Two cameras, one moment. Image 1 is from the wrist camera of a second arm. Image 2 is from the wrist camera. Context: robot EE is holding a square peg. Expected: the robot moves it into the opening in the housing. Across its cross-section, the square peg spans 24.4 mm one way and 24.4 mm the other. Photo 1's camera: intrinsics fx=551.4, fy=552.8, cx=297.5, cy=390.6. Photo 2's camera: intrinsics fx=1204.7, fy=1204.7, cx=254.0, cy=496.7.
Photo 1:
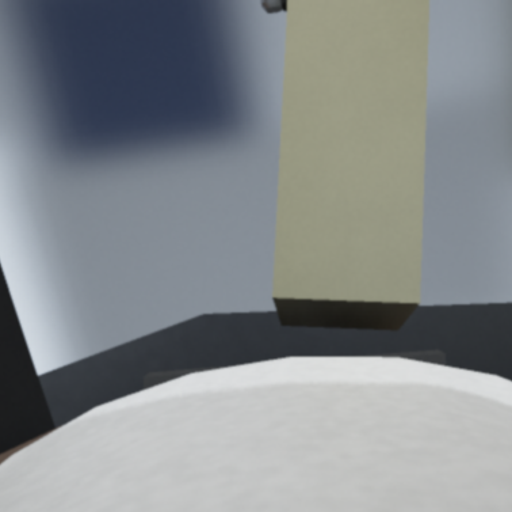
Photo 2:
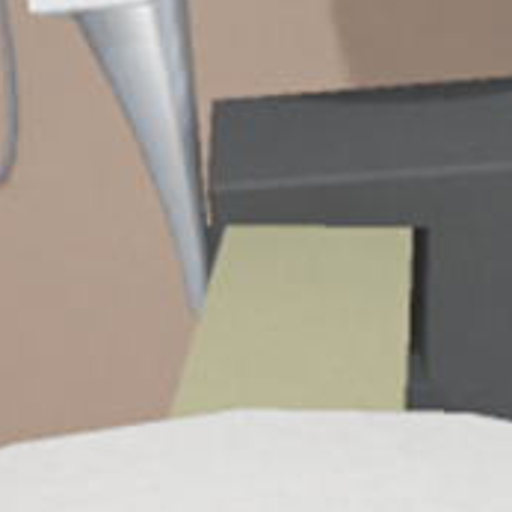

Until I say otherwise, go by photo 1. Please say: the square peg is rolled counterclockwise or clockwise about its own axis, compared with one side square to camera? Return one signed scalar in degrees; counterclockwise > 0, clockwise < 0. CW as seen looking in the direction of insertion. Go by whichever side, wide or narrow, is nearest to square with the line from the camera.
2
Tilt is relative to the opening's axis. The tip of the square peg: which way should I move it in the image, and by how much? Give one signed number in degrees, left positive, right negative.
-7°
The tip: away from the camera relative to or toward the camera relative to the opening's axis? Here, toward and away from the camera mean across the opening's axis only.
Toward
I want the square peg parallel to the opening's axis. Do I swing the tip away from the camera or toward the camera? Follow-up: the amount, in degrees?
Away, 1°
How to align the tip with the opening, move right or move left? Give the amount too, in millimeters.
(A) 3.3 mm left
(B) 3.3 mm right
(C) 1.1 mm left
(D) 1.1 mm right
A
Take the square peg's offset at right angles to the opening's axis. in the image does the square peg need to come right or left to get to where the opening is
left
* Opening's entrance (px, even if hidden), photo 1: (329, 371)
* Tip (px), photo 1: (342, 315)
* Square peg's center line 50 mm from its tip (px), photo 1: (353, 60)
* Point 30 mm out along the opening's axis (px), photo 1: (317, 224)
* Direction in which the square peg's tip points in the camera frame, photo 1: [-0.05, 1.00, -0.07]
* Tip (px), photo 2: (319, 308)
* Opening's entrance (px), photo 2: (337, 316)
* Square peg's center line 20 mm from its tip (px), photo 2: (306, 390)
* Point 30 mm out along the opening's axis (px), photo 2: (351, 436)
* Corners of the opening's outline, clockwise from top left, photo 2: (241, 242), (427, 228), (425, 384), (256, 395)
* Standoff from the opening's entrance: 9.5 mm
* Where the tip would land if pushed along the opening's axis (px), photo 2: (316, 274)
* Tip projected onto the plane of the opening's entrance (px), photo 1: (346, 366)
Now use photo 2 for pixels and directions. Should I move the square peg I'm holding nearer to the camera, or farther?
I should move it farther.
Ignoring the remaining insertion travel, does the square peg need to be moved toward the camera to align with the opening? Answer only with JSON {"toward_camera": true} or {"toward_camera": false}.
{"toward_camera": false}
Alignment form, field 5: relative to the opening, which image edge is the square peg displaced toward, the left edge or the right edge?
Left edge
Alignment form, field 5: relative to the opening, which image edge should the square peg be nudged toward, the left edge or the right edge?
Right edge
